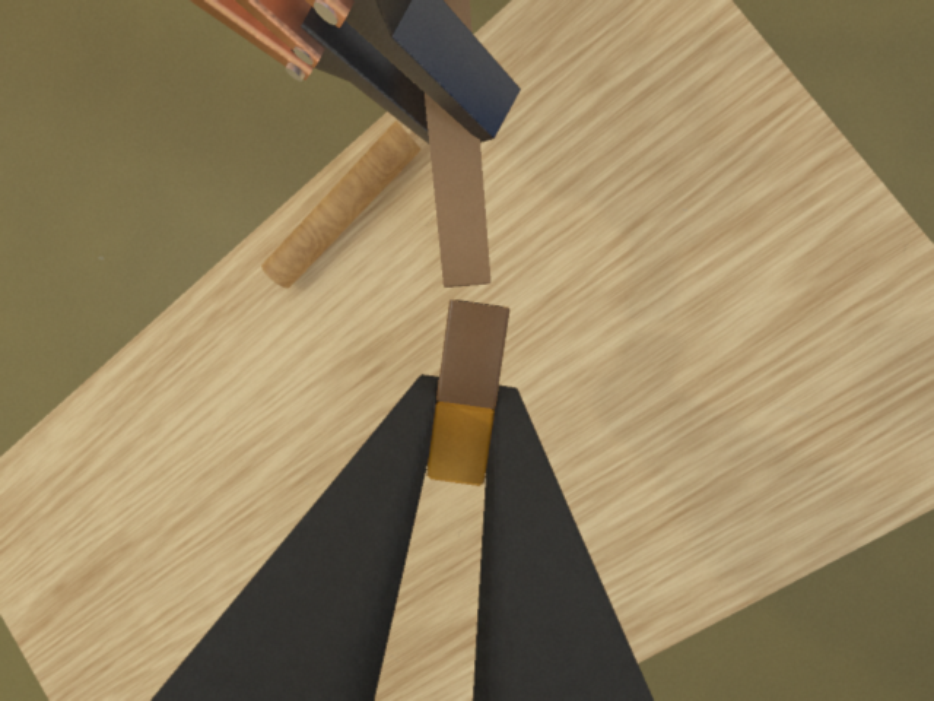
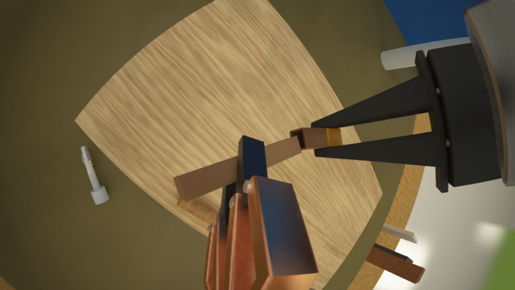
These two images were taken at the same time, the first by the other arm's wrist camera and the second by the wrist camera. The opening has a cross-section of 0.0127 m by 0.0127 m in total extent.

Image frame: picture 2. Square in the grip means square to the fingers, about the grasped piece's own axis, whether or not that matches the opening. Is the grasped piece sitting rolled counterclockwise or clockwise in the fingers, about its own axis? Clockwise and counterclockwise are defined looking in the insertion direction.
clockwise

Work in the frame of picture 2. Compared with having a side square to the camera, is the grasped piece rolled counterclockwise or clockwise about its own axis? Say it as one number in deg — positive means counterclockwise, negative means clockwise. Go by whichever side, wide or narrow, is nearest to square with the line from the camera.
-6

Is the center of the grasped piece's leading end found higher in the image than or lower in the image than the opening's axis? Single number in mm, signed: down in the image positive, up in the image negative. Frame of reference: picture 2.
4

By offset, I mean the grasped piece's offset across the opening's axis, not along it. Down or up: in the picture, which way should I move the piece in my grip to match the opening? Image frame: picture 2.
up

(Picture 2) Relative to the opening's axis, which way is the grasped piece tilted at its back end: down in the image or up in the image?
down

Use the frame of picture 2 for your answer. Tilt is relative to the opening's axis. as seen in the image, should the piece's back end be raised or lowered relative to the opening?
it should be raised.

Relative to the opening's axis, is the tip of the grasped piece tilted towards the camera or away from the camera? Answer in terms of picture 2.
away

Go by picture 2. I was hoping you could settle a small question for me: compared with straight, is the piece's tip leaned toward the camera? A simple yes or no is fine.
No

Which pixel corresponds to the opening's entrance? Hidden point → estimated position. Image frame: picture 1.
(479, 303)

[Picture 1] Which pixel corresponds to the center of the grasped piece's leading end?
(467, 284)

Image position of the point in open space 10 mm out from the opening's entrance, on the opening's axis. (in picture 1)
(485, 265)

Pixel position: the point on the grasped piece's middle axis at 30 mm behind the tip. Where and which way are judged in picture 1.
(456, 163)

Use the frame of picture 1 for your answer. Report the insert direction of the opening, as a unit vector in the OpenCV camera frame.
[-0.14, 0.98, 0.14]

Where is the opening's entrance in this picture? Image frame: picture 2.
(297, 139)

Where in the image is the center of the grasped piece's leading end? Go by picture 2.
(293, 145)

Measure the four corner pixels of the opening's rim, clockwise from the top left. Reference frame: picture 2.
(290, 132), (302, 129), (304, 147), (292, 149)

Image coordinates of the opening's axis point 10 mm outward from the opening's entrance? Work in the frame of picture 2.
(287, 140)

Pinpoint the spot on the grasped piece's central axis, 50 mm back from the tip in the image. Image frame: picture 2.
(234, 168)

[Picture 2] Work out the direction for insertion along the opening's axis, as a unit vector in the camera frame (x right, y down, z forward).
[0.85, -0.05, 0.52]

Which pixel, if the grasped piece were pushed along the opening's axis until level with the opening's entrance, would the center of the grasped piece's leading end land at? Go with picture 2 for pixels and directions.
(298, 145)

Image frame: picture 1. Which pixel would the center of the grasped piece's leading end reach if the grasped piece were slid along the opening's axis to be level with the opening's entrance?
(465, 301)

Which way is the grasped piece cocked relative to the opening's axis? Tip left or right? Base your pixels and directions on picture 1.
right

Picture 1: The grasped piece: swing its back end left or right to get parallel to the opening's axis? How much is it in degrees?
right, 13°
